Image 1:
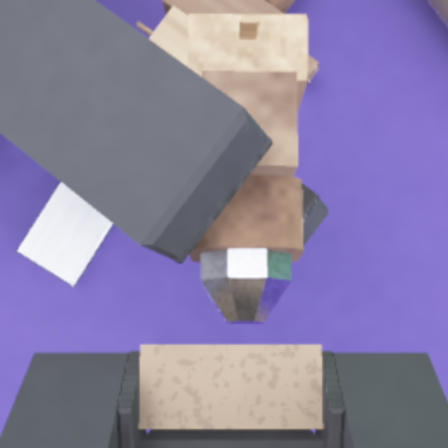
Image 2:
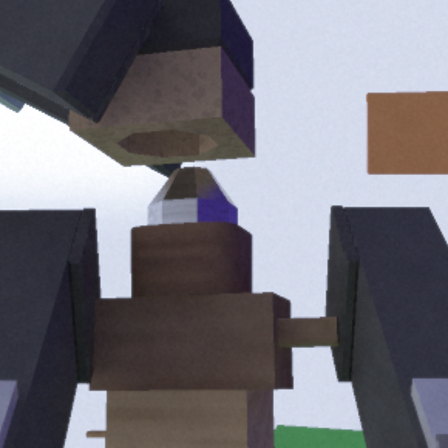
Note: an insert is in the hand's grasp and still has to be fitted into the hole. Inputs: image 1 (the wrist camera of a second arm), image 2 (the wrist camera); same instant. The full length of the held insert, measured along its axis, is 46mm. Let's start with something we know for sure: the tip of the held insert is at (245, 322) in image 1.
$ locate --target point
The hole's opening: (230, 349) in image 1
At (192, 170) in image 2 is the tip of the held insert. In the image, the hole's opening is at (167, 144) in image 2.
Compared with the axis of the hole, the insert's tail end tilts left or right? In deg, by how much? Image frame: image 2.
0°
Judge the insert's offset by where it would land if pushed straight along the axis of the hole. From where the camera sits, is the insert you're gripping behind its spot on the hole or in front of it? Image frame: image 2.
Behind
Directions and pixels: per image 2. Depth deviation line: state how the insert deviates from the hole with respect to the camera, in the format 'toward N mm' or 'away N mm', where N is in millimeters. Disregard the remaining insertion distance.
away 1.1 mm
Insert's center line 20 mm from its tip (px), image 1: (245, 196)
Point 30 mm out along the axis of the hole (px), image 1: (230, 156)
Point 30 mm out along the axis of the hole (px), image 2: (166, 325)
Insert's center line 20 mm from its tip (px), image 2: (192, 290)
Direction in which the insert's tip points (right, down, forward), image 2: [-0.01, -0.96, 0.27]
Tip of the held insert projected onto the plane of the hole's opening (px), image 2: (192, 146)
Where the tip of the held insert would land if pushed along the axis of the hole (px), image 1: (245, 350)
